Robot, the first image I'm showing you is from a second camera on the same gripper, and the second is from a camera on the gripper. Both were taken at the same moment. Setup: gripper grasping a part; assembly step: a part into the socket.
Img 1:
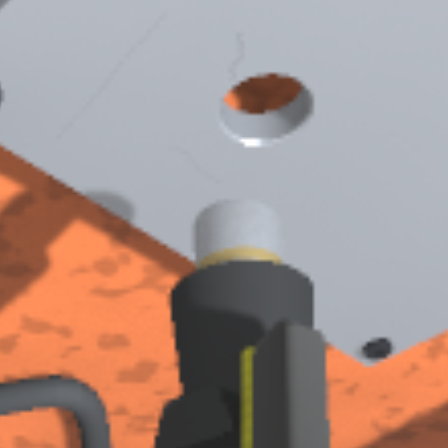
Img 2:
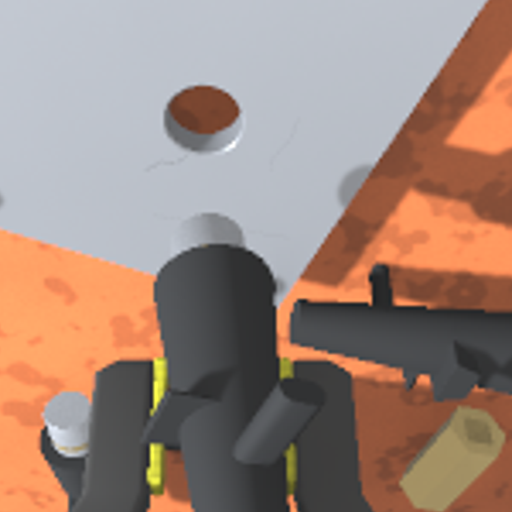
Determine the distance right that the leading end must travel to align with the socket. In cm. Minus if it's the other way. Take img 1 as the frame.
0.6
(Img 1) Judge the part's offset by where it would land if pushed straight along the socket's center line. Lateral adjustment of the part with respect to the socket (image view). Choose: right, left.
Right
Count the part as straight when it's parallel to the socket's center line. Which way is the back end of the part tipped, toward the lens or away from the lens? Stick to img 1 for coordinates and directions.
Away from the lens
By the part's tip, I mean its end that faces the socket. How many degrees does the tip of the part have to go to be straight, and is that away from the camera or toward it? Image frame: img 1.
5°, away from the camera
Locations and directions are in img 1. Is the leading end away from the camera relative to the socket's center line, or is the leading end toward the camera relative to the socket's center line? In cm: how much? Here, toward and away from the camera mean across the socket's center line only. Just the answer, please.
0.3 cm toward
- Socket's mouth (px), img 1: (266, 111)
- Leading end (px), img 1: (236, 222)
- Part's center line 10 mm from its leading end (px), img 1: (241, 298)
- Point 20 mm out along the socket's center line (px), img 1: (287, 237)
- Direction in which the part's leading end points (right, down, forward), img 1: [-0.06, -0.93, 0.37]
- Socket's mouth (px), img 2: (204, 122)
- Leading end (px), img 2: (207, 239)
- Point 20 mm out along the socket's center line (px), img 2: (200, 210)
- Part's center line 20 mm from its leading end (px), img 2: (221, 347)
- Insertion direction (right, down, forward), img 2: [0.00, -0.79, 0.62]
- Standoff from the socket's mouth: 1.9 cm
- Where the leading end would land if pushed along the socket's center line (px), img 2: (210, 156)
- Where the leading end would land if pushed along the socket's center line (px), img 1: (220, 102)
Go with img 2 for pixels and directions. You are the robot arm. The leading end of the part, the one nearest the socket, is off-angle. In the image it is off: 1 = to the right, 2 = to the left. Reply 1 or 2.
2
